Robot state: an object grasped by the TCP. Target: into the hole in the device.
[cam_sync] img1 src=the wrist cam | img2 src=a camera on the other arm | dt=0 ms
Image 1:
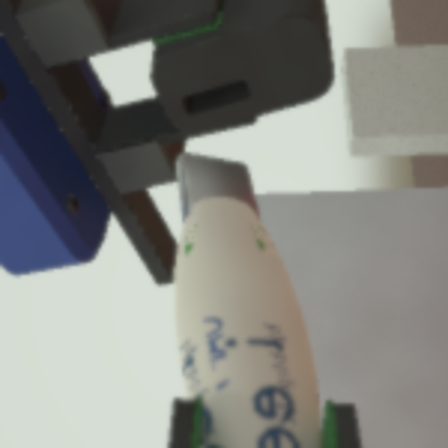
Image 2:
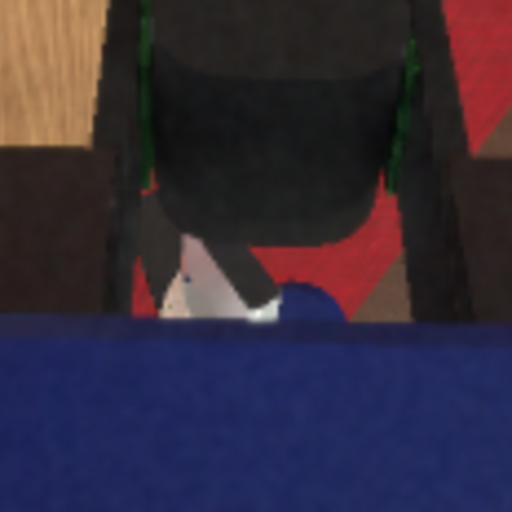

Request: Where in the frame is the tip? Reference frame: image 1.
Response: (212, 165)
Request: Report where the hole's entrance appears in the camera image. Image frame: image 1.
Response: (216, 98)
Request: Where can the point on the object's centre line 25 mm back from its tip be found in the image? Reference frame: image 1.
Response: (227, 248)
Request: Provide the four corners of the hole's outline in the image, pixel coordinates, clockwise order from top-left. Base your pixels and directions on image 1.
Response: (179, 98), (245, 78), (252, 97), (187, 116)
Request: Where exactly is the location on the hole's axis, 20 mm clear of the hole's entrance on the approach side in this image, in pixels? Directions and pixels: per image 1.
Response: (213, 154)
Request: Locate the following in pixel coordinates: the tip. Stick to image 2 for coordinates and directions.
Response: (230, 253)
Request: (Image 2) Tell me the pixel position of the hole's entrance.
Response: (236, 135)
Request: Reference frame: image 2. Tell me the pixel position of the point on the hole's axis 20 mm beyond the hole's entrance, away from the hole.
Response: (231, 236)
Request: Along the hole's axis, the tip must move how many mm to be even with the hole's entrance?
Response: 24 mm
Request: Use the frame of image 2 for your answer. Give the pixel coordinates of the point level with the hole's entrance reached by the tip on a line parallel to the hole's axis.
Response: (237, 135)
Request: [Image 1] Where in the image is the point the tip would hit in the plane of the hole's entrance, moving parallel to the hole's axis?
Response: (215, 98)
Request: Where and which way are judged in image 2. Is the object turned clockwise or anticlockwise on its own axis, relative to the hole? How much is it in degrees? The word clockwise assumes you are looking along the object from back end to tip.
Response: 37° clockwise
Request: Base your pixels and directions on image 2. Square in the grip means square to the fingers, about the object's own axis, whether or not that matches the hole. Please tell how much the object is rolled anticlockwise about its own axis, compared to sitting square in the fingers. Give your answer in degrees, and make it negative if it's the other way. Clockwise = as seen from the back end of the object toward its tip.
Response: -16
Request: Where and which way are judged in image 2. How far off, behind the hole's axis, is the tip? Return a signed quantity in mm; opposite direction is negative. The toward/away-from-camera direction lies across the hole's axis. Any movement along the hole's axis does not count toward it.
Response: 0
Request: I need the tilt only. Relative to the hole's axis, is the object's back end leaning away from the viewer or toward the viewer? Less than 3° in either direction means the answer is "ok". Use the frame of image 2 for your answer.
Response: Away
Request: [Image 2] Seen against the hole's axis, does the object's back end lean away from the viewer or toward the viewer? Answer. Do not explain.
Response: Away
